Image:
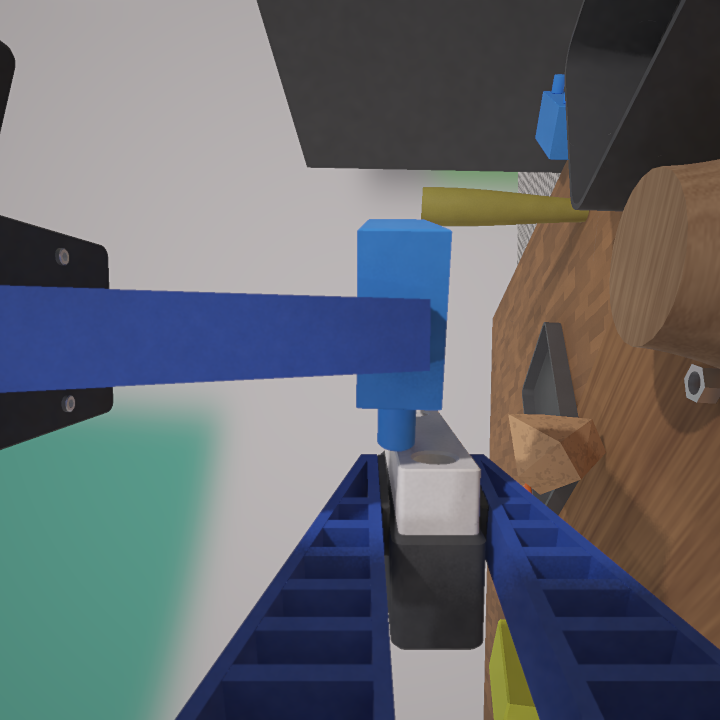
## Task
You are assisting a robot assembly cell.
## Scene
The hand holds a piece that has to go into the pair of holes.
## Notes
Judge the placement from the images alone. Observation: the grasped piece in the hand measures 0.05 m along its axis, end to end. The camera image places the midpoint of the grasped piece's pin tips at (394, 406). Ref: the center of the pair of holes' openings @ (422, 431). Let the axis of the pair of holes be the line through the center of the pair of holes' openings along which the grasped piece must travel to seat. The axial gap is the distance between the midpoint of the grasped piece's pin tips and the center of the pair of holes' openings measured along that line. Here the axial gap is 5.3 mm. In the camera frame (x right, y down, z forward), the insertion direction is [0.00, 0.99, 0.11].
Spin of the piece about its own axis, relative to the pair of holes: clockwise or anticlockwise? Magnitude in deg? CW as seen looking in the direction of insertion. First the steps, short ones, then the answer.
Across its leading end, its midline runs from (378, 406) to (409, 407)
Matched to the pair of holes, that would run from (378, 406) to (409, 406)
So it's rolled about 2° clockwise
Answer: Clockwise, 2°
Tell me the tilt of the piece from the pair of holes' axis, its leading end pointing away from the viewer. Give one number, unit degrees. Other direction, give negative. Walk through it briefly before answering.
If it were straight, the piece would be seen about 79° from end-on
It's seen about 68° from end-on
Its tail end leans 79 - 68 = 11° toward the viewer, so its leading end points away from the viewer
Answer: 11
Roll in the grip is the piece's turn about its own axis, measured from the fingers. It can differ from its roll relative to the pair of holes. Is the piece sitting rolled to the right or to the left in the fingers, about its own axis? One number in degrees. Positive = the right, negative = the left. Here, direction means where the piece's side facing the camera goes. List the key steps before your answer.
Across its leading end, its midline runs from (378, 406) to (409, 407)
Square in the fingers, that would run from (378, 406) to (409, 406)
So it's rolled about 2° to the left
Answer: -2
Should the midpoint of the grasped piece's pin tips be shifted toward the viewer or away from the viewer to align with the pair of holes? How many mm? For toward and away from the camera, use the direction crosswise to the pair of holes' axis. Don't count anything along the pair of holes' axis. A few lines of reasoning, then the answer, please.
Leading end at (394, 406), pair of holes at (422, 431)
Gap along the axis ≈ 5.3 mm
Pushed straight in, it lands at (393, 425)
Its miss has a component of 5.1 px away from the viewer
Scale that way ≈ 0.87 px/mm
Offset = 5.1 / 0.87 = 5.9 mm
Answer: Toward, 5.9 mm
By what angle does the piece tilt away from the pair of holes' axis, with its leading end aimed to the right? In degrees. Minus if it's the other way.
-1
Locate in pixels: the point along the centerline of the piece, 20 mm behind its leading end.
(396, 337)
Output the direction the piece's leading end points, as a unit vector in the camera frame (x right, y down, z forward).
[-0.01, 0.96, 0.29]
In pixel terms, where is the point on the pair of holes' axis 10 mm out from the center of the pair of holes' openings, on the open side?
(422, 394)
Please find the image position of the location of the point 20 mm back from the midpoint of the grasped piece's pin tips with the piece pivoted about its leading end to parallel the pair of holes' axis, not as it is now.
(394, 335)
